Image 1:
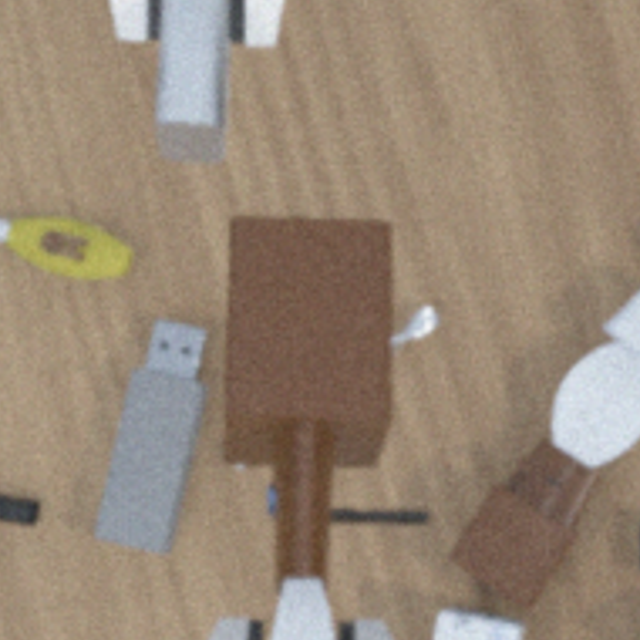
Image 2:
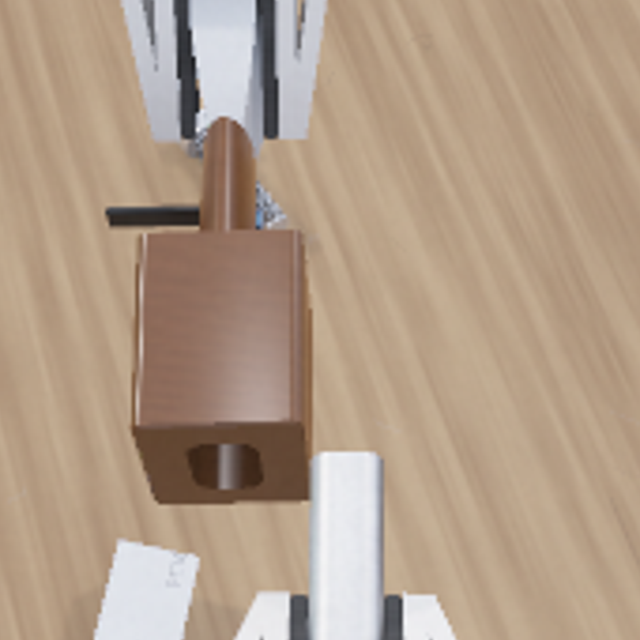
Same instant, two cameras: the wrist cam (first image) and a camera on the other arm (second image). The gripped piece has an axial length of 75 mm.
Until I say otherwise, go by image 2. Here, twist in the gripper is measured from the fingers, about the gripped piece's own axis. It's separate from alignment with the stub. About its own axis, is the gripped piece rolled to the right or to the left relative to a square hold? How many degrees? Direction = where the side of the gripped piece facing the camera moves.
Left, 2°

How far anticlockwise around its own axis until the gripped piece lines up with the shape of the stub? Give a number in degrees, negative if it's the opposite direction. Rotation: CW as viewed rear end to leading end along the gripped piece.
2

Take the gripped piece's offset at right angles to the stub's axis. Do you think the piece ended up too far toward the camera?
No

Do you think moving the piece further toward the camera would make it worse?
No

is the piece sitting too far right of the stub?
no

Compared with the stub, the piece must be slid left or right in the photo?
Right

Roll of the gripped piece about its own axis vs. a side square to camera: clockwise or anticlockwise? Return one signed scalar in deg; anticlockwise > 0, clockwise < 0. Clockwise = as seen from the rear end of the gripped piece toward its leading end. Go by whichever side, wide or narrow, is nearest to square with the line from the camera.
-5

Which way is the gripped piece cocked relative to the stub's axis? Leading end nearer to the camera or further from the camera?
Further

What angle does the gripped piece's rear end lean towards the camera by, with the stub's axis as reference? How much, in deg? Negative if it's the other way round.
3
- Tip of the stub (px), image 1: (190, 143)
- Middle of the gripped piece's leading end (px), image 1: (307, 253)
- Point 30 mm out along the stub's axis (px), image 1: (171, 460)
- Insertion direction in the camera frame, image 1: [0.04, -0.97, 0.24]
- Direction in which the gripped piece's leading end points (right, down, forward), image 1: [0.01, -0.96, 0.29]
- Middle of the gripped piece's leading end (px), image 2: (225, 466)
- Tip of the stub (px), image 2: (347, 478)
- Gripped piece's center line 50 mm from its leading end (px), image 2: (231, 11)
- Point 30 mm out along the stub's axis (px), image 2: (349, 181)
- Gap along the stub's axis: 7 mm
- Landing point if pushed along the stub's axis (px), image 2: (223, 533)
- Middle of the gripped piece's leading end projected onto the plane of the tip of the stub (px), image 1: (310, 189)

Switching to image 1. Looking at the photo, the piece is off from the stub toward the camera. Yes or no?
No

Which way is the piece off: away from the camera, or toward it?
away

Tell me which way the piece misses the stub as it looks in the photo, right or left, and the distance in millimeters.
Right, 12 millimeters

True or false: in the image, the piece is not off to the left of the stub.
True
